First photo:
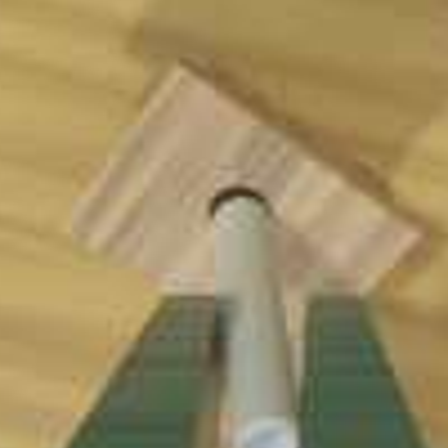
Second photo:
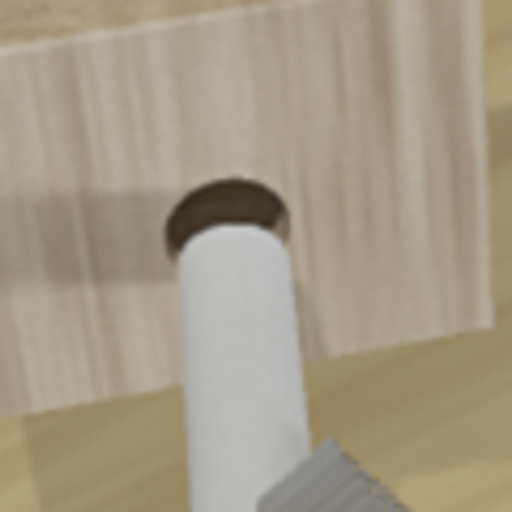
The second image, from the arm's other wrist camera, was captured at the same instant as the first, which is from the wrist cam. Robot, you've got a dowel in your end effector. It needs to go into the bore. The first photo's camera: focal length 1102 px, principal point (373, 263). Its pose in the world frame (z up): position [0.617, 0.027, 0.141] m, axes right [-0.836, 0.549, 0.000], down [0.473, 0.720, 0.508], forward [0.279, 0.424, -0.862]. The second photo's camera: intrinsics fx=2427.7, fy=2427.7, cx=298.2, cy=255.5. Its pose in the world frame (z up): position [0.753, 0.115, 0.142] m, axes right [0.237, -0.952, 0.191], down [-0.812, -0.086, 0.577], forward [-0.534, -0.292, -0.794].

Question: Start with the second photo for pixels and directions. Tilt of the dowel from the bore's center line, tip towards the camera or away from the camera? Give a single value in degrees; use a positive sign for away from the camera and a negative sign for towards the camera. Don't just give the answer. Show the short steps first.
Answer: If it were straight, the dowel would be seen about 37° from end-on
It's seen about 42° from end-on
Its tail end leans 42 - 37 = 5° away from the camera, so its tip points towards the camera
Answer: -5
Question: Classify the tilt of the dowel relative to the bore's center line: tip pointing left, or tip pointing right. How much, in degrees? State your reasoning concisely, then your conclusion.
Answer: Tip at (233, 259)
20 mm back along its center line: (252, 487)
If it were straight, that would be at (291, 458)
The difference has a component of 46.6 px left
At about 17.14 px/mm, that's 46.6 / 17.14 = 2.7 mm
Its tail end leans asin(2.7 / 20) = 8° that way, so its tip points right
Answer: right, 8 deg
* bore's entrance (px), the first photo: (240, 215)
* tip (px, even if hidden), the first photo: (241, 220)
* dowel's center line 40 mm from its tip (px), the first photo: (264, 414)
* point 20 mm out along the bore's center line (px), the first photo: (222, 297)
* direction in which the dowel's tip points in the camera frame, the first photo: [-0.16, -0.50, 0.85]
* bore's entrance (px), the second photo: (227, 231)
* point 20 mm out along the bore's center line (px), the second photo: (284, 425)
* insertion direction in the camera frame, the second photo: [-0.19, -0.58, 0.79]
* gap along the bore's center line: 2.3 mm
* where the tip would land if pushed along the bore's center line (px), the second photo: (227, 239)
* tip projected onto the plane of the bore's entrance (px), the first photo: (243, 212)
